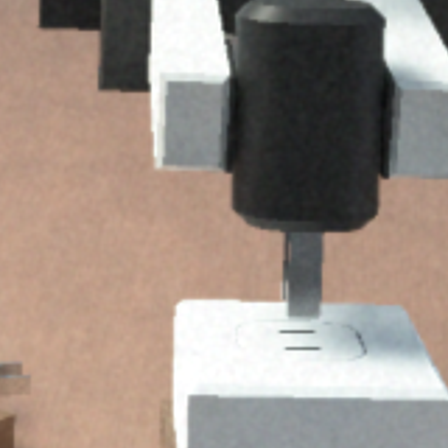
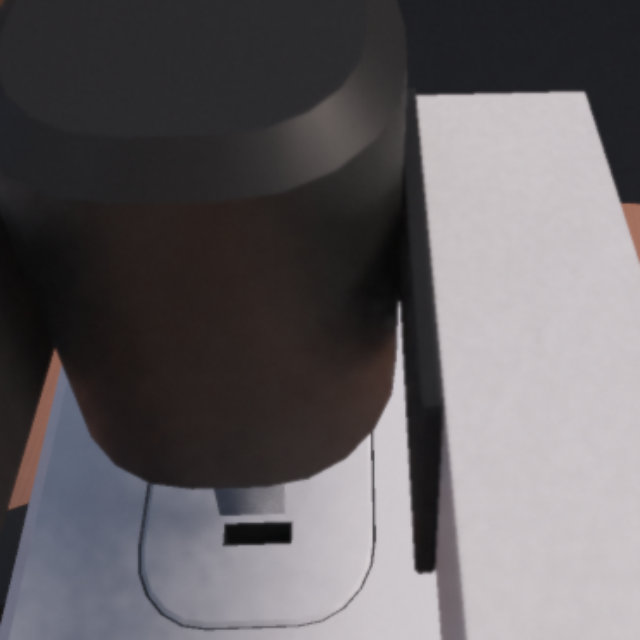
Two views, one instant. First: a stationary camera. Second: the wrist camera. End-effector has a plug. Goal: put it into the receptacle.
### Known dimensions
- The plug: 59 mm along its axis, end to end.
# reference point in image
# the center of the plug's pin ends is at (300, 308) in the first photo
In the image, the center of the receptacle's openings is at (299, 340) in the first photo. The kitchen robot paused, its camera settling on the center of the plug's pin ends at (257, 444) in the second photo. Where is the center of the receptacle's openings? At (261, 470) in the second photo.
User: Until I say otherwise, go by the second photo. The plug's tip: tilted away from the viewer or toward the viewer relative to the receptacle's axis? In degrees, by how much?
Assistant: 0°
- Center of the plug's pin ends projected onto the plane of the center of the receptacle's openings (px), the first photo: (299, 340)
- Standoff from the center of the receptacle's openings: 6.0 mm
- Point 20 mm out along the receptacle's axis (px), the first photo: (303, 236)
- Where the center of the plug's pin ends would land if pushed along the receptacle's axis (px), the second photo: (262, 470)
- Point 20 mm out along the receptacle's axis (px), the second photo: (246, 376)
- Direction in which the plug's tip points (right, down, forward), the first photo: [-0.03, 1.00, 0.08]
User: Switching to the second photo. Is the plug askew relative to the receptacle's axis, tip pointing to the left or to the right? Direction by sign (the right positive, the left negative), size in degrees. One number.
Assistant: 0
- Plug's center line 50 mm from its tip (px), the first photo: (310, 47)
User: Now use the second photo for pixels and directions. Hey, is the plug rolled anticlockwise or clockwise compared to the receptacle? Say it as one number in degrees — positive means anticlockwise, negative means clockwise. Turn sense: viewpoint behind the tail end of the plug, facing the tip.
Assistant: 0
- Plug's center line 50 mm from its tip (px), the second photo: (202, 110)
